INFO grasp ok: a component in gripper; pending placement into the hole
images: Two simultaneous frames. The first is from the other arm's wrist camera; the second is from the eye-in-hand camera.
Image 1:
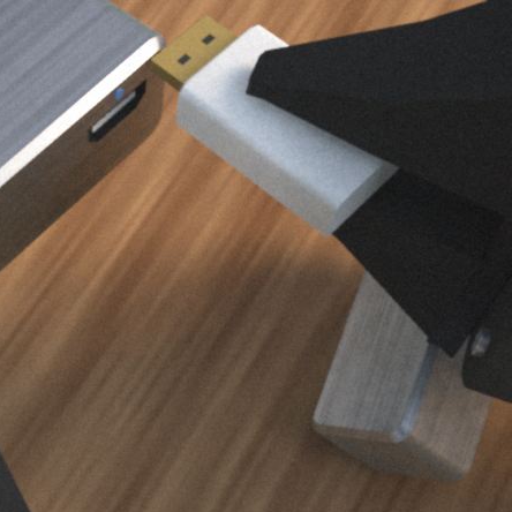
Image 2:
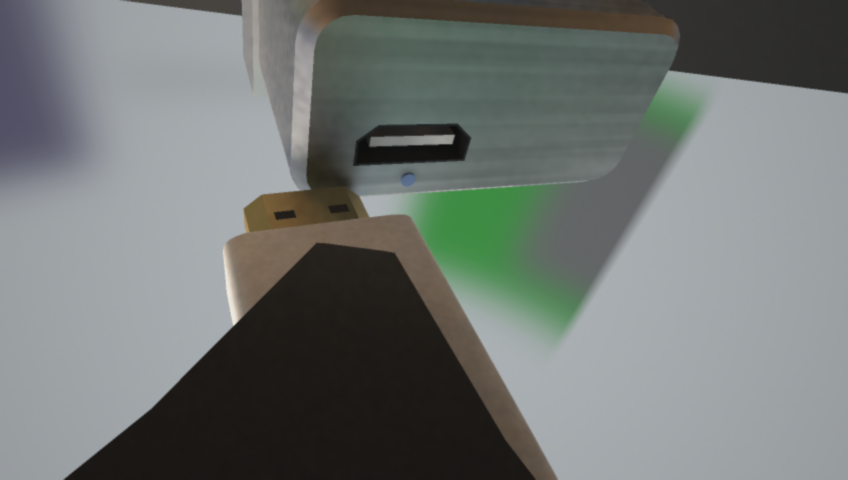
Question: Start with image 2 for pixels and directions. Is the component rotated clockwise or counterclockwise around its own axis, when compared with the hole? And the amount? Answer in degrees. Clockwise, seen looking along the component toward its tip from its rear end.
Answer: Counterclockwise, 1°
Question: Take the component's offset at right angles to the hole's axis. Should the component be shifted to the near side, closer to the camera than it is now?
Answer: Yes
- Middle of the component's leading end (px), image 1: [176, 45]
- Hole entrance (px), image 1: [117, 114]
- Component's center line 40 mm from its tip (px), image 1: [359, 177]
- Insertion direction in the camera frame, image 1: [-0.72, -0.60, 0.33]
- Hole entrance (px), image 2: [415, 144]
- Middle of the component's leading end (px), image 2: [303, 203]
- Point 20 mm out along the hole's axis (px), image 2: [480, 258]
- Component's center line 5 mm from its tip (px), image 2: [313, 230]
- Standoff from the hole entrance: 1.4 mm
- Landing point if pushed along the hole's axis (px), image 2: [301, 196]
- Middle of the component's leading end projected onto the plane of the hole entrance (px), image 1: [170, 41]
